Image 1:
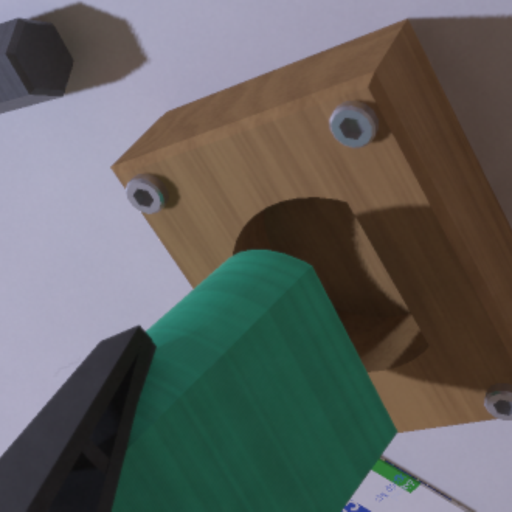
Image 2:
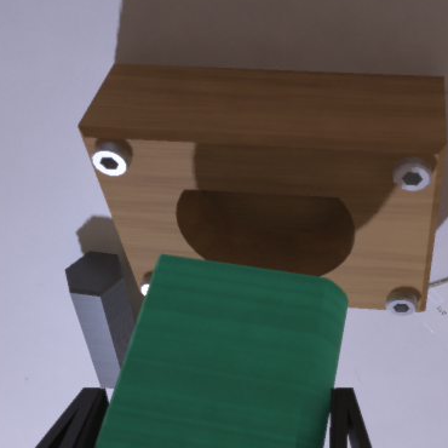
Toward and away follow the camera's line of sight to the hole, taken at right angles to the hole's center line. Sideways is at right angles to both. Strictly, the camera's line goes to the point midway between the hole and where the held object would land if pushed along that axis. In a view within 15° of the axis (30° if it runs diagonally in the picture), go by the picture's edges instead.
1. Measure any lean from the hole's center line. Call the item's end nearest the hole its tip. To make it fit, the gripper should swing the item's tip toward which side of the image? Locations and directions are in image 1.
Left
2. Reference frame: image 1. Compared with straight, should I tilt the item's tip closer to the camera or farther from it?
Farther from the camera.
